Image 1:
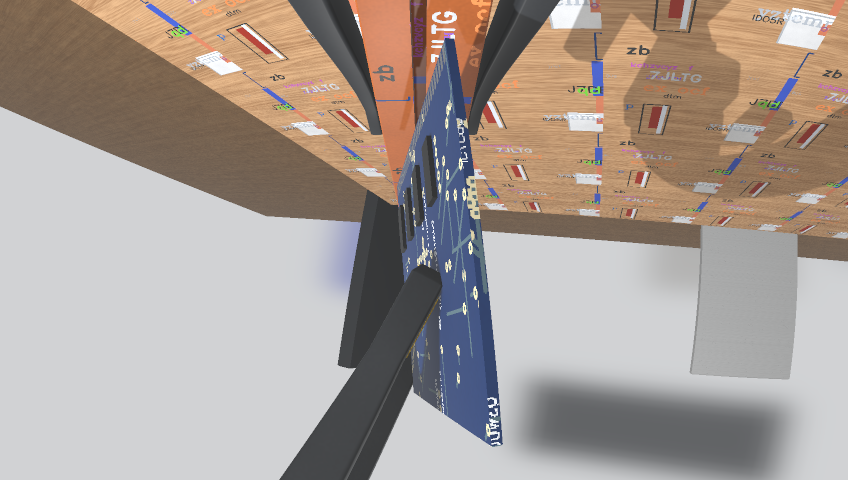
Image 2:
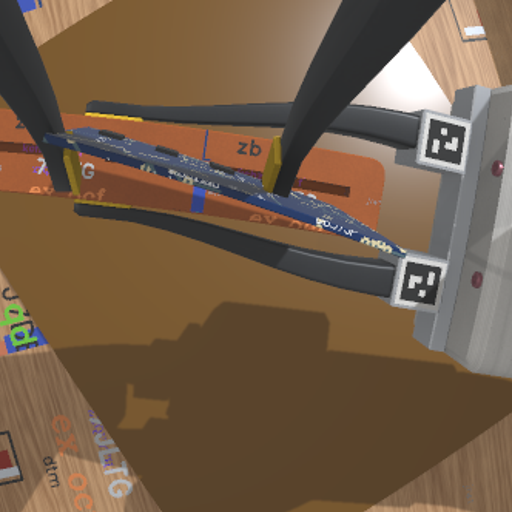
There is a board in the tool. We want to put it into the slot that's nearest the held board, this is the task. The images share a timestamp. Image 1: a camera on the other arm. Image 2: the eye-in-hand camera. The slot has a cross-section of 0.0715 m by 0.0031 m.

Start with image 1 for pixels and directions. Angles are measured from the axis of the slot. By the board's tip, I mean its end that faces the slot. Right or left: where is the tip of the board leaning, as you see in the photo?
left

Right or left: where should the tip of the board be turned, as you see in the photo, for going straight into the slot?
right

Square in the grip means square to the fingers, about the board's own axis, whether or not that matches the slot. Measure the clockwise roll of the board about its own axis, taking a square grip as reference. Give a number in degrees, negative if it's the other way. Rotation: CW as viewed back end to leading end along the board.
+16

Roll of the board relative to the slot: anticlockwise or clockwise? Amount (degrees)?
Clockwise, 10°

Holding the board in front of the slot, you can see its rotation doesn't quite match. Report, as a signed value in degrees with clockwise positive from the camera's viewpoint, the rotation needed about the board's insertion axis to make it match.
-10 degrees

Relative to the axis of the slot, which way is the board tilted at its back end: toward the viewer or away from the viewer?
Toward

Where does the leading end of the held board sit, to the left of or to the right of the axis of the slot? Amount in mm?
Left, 1 mm

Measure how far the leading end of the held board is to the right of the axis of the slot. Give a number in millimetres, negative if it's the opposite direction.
-1

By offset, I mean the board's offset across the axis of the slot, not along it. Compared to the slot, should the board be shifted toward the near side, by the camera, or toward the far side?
Toward the near side, 5 mm.
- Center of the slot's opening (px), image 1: x=419, y=84
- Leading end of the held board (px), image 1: x=416, y=132
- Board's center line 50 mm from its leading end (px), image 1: x=436, y=350
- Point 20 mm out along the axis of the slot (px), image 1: x=419, y=162
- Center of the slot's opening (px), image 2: x=229, y=172
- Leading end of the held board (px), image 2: x=212, y=166
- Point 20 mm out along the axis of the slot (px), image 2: x=233, y=171
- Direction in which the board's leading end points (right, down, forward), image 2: [-0.01, -0.37, 0.93]
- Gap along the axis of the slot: 10 mm
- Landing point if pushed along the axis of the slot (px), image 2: x=211, y=167
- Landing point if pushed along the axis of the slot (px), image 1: x=417, y=95

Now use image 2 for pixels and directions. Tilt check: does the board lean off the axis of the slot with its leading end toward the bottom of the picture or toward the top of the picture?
Up

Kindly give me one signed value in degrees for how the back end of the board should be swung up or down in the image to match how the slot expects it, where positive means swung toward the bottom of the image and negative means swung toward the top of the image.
-5°

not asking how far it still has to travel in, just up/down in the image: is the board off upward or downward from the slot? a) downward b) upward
b
